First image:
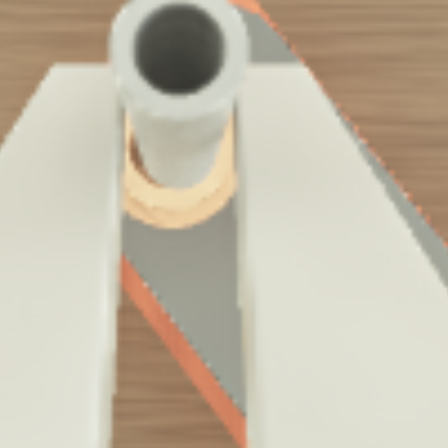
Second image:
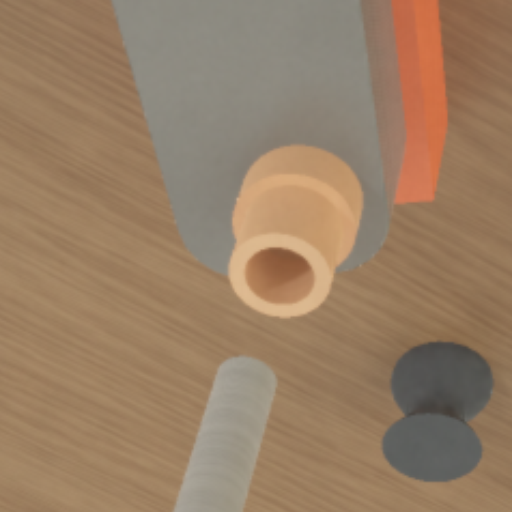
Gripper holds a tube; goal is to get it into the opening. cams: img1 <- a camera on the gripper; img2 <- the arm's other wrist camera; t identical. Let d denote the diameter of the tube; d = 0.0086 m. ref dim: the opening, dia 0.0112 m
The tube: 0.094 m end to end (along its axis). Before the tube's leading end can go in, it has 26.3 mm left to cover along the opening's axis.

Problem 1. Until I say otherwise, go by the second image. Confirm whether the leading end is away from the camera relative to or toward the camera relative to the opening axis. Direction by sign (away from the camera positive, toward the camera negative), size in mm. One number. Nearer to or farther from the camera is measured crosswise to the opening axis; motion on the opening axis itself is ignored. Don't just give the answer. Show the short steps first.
Leading end at [246, 379], opening at [279, 276]
Gap along the axis ≈ 26.3 mm
Pushed straight in, it lands at [280, 262]
Its miss has a component of 14.1 px toward the camera
Scale that way ≈ 5.13 px/mm
Offset = 14.1 / 5.13 = 2.7 mm
So: -2.7
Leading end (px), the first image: [179, 152]
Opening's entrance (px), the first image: [171, 145]
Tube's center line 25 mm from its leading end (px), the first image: [179, 135]
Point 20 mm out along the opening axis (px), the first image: [170, 133]
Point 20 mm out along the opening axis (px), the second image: [254, 363]
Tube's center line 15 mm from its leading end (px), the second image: [224, 455]
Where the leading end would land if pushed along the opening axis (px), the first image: [179, 165]
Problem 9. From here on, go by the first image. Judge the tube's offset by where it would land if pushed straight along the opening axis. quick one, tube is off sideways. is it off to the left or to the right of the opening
to the right
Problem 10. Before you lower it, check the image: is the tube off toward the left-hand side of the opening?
No
